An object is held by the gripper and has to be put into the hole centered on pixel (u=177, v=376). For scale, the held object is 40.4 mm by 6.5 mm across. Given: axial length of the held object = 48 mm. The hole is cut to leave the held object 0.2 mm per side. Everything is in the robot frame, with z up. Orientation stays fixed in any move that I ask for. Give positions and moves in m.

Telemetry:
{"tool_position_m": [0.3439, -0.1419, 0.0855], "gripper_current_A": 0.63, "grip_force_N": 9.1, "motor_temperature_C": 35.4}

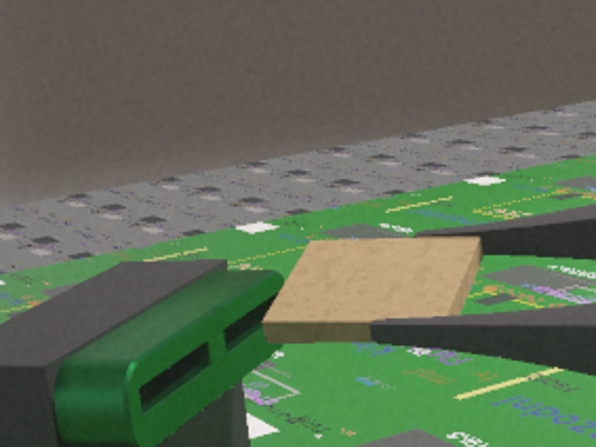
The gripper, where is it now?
[0.3439, -0.1419, 0.0855]
